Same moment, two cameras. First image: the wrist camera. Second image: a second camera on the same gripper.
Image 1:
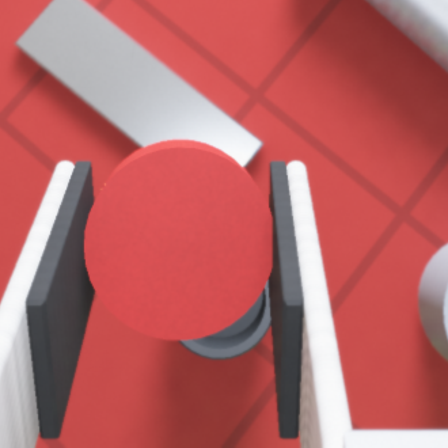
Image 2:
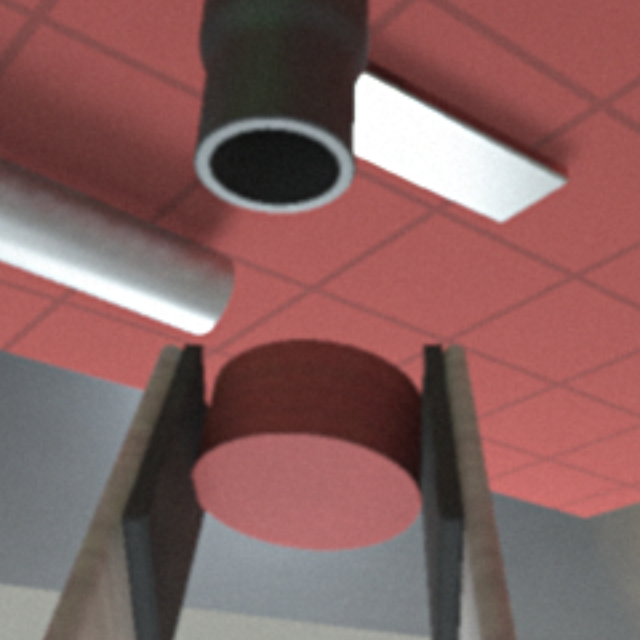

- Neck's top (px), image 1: [219, 299]
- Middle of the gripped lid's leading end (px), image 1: [179, 224]
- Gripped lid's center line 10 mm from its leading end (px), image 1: [180, 238]
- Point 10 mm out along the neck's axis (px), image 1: [218, 305]
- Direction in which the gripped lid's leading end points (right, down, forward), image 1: [-0.07, 0.04, 1.00]
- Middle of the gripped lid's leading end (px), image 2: [318, 402]
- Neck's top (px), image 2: [275, 169]
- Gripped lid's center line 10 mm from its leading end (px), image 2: [309, 472]
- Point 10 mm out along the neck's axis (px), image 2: [270, 232]
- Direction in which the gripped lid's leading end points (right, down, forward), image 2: [0.07, -0.69, 0.72]
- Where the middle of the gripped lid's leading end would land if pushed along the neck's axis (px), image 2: [324, 226]
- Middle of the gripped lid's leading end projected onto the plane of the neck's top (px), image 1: [188, 223]
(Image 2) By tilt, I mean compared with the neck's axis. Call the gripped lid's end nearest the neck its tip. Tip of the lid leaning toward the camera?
No
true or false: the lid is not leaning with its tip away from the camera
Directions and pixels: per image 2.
false
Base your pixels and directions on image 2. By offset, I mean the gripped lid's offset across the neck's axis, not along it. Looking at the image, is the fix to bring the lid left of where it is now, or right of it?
The fix is to bring it left.
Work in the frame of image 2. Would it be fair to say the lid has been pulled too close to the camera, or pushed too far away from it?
pushed
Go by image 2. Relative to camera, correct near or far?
Near
